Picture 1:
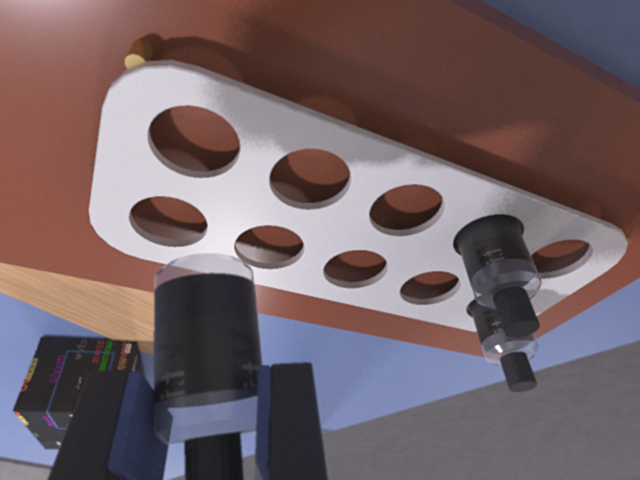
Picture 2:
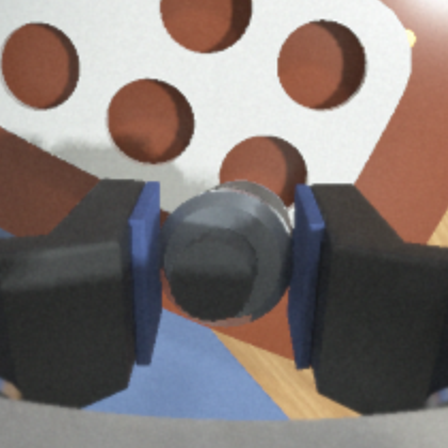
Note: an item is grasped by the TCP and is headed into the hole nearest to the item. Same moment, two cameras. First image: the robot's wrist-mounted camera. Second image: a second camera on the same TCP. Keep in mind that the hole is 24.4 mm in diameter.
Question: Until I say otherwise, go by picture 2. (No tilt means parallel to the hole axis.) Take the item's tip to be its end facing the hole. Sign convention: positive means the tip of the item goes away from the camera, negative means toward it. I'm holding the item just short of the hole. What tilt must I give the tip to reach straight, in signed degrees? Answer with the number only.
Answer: -16
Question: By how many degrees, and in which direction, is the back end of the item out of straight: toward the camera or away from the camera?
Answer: 16°, toward the camera
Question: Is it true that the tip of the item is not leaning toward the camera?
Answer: Yes
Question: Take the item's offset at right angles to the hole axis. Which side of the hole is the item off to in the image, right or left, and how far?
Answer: Left, 6.5 mm
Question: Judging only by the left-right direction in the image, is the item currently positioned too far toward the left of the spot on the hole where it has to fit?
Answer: Yes
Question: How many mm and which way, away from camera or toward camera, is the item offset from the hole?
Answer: 3.1 mm toward the camera.
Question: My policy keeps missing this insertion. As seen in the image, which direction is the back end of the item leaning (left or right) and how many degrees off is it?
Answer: Left, 4 degrees
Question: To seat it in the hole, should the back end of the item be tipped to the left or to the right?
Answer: right
